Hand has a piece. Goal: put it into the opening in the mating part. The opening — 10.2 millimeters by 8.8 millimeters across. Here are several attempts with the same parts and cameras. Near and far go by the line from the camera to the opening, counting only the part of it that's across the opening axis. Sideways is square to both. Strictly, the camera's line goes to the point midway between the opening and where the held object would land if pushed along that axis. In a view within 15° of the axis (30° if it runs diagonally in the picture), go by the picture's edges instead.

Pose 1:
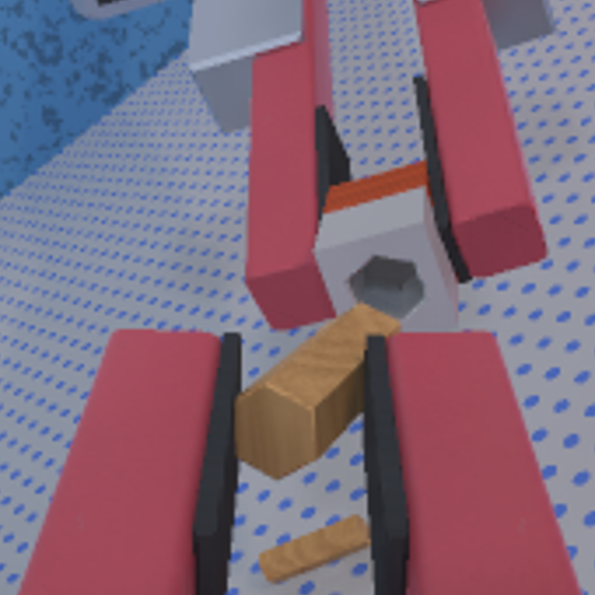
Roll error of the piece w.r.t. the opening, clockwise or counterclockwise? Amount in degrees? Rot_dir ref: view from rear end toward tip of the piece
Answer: Clockwise, 10.3 degrees
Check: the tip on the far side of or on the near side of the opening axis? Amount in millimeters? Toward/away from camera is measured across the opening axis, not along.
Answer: Near side, 3.5 mm
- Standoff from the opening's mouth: 21.1 mm

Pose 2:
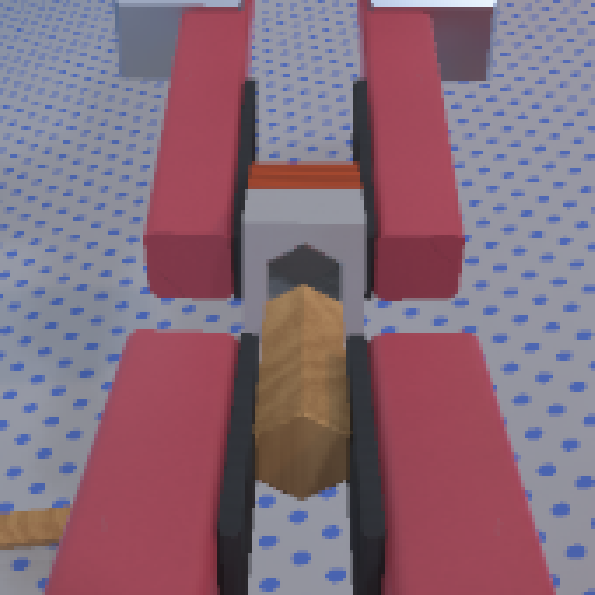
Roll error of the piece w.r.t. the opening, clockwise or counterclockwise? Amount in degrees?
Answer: 0.0 degrees
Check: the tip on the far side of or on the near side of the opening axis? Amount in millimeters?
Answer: 0.0 mm
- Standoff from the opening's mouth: 10.8 mm

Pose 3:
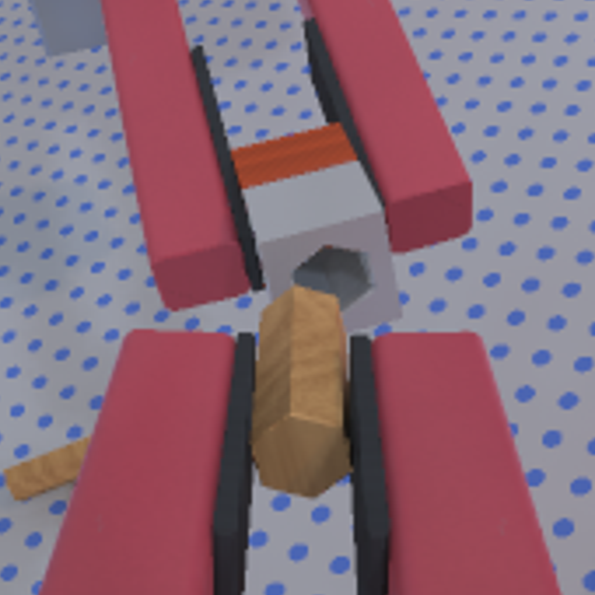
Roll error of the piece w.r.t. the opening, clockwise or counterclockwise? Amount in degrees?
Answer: Counterclockwise, 1.0 degrees
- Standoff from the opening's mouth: 5.8 mm

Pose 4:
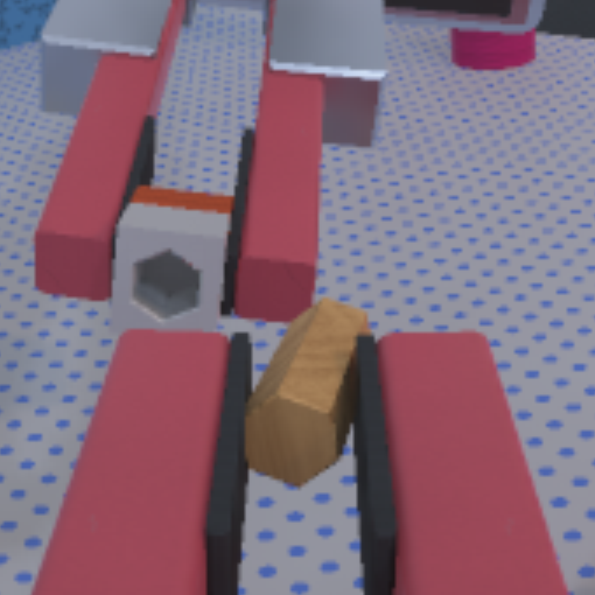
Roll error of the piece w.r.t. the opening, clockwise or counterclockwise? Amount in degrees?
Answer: Counterclockwise, 17.1 degrees
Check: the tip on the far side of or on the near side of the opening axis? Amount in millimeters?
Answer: Near side, 6.6 mm
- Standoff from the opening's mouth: 28.6 mm

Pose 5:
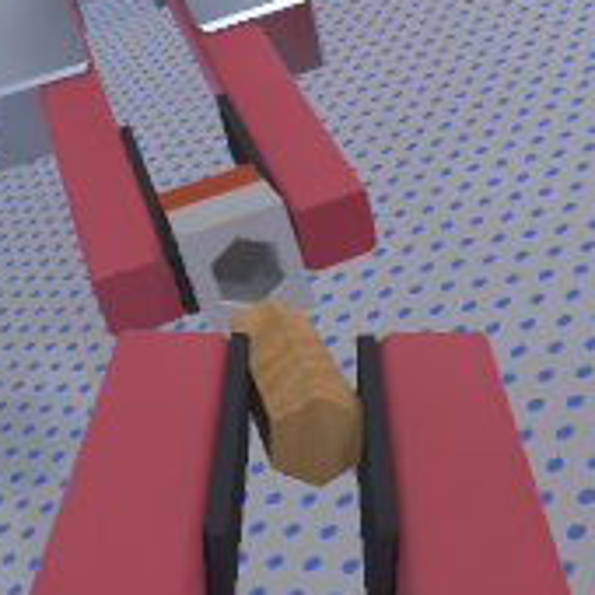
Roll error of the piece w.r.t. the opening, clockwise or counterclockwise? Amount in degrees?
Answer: Clockwise, 16.7 degrees
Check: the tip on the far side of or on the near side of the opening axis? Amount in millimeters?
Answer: Near side, 2.0 mm
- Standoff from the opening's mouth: 25.0 mm

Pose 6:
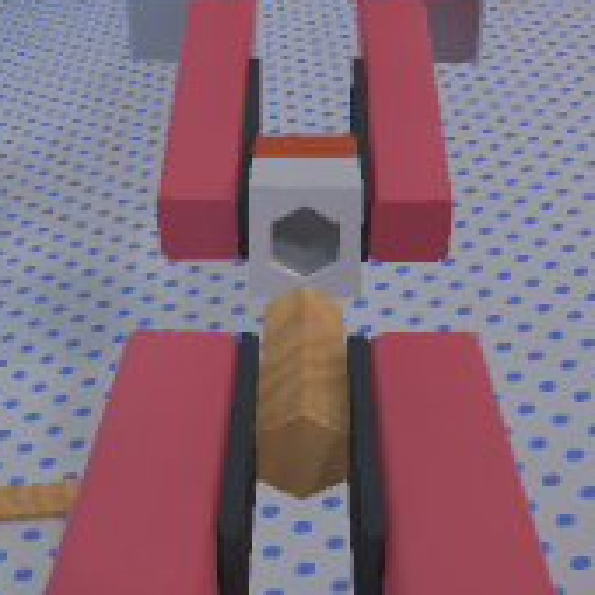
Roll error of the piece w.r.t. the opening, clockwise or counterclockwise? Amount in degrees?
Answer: 0.0 degrees
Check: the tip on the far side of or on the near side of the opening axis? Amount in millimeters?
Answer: Far side, 0.1 mm
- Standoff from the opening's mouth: 23.9 mm
